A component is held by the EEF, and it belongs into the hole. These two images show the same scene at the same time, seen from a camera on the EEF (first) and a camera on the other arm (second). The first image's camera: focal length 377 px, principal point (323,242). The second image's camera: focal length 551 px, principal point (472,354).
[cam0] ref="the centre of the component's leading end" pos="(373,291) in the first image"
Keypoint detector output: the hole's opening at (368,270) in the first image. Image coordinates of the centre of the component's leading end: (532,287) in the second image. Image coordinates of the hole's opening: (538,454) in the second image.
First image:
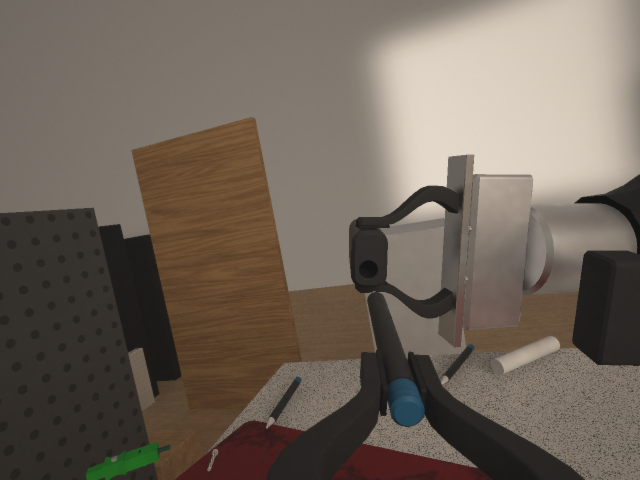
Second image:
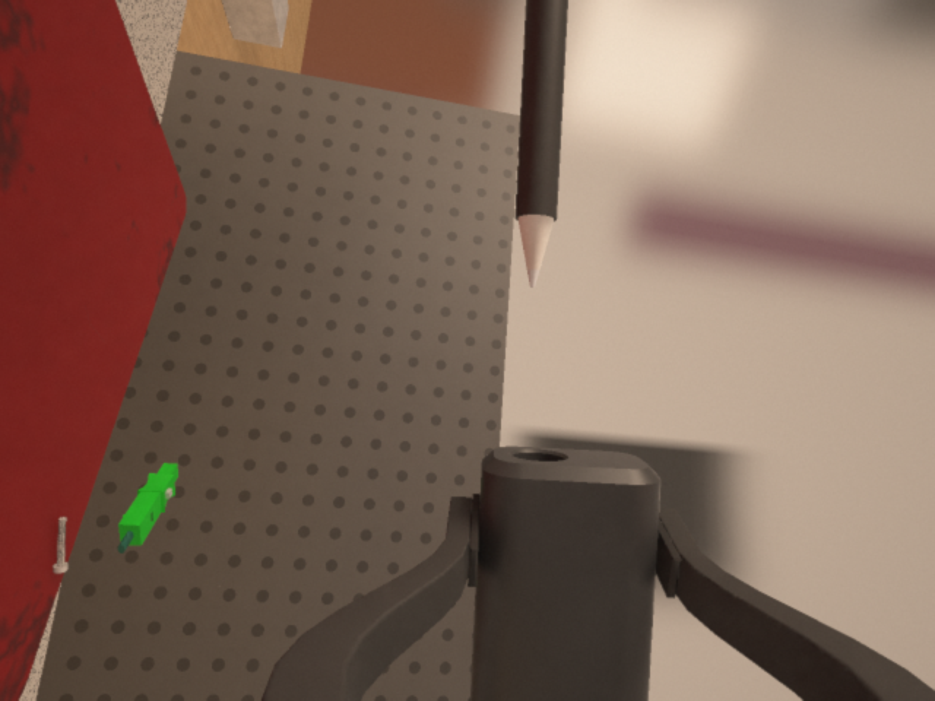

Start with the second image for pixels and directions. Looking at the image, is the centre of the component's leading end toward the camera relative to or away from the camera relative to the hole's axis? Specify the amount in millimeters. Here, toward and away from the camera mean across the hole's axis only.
0.7 mm toward
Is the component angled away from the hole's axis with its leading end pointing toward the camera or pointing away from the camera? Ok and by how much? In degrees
0°
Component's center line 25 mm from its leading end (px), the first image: (378,307)
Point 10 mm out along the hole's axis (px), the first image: (369,274)
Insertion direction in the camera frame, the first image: [0.05, -0.17, 0.98]
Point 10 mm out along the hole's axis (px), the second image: (541,408)
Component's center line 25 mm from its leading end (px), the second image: (538,168)
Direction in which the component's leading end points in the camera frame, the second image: [-0.05, 1.00, 0.02]
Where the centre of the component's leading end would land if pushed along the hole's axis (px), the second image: (523,454)
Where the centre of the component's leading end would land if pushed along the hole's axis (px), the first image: (369,275)
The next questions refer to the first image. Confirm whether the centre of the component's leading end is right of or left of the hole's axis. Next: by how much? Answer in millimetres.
0.4 mm right
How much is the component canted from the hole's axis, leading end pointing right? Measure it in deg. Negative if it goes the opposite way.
0
